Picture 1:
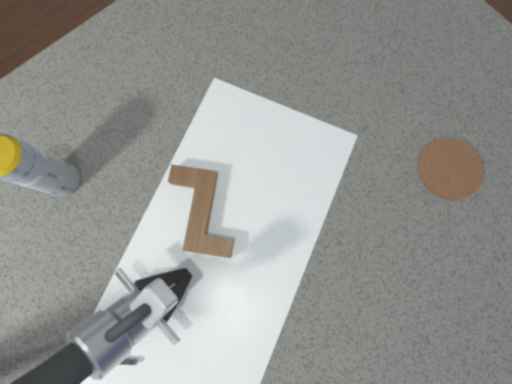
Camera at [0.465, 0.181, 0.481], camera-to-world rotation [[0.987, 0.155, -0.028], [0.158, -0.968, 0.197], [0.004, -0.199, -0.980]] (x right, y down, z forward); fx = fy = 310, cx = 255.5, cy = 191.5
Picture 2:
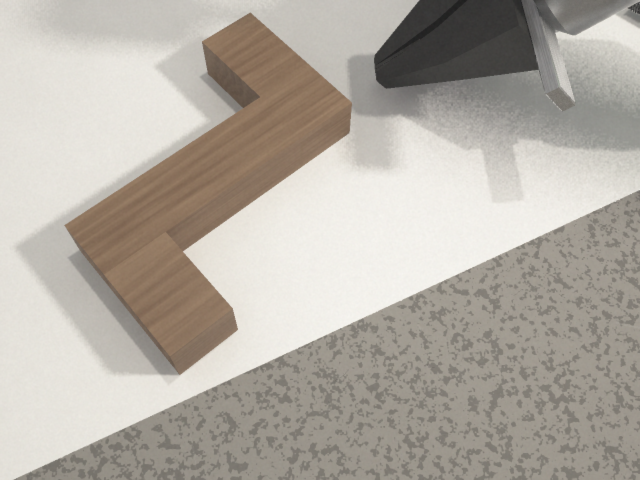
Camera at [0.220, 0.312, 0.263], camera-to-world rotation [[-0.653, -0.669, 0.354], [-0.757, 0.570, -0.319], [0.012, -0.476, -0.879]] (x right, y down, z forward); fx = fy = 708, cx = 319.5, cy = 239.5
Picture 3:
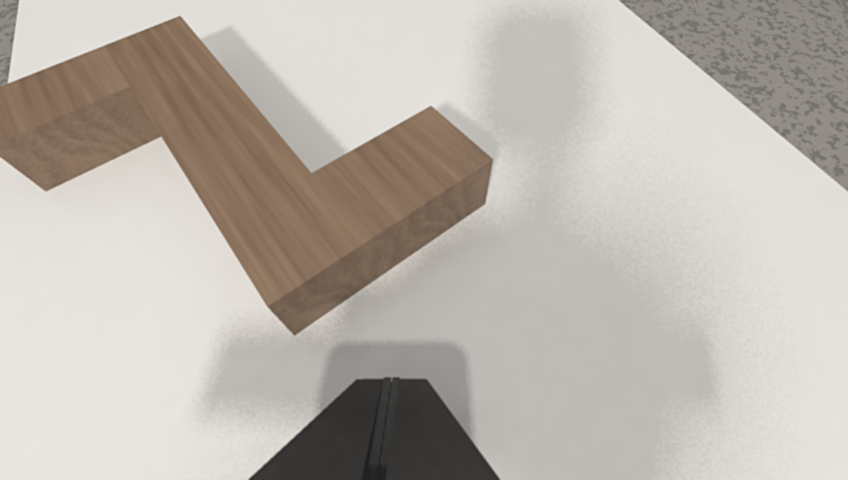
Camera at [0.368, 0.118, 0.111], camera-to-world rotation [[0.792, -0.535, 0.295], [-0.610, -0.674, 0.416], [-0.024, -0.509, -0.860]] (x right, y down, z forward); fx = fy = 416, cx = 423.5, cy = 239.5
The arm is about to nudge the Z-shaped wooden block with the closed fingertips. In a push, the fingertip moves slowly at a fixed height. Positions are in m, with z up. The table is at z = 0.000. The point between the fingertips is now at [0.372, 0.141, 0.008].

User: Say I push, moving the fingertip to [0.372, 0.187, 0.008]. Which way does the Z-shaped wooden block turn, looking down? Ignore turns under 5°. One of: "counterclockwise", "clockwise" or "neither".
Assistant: neither

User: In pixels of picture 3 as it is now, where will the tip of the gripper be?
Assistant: [299, 254]

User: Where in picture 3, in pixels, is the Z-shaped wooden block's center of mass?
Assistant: [228, 150]

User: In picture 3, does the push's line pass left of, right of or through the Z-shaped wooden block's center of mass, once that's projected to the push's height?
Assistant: Through it

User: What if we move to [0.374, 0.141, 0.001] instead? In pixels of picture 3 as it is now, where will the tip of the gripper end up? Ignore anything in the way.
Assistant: [400, 387]
